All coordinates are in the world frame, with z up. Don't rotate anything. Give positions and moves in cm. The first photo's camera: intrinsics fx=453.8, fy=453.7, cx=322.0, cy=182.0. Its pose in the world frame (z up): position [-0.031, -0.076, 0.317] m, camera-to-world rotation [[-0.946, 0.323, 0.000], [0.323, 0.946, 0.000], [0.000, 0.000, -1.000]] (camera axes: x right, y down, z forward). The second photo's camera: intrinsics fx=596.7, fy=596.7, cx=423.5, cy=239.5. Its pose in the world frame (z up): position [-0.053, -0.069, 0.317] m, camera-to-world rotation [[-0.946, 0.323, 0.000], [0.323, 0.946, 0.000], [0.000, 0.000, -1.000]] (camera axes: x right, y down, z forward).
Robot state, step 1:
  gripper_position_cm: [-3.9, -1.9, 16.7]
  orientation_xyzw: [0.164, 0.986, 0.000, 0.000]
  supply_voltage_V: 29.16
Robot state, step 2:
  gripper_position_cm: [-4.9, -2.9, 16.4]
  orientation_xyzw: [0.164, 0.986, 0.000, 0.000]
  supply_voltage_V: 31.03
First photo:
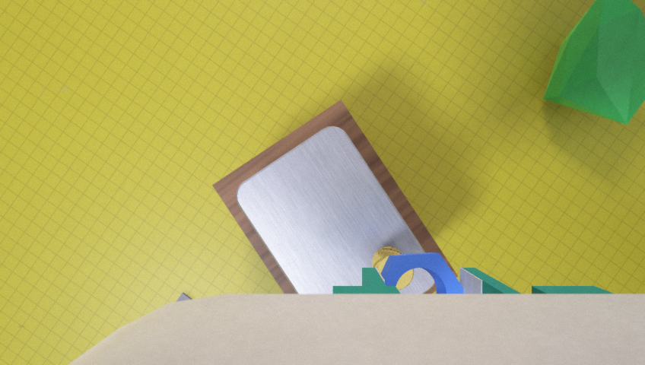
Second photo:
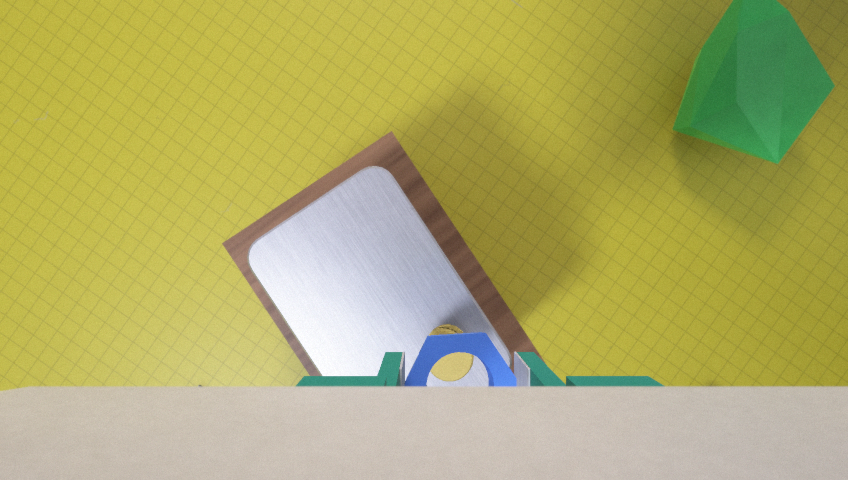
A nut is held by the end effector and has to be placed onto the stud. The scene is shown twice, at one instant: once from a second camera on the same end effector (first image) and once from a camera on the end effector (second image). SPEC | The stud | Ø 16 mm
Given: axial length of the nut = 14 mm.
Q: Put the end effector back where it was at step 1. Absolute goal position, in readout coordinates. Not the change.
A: [-3.9, -1.9, 16.7]
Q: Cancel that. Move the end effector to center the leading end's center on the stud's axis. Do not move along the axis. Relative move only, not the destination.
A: [0.1, 0.0, 0.0]
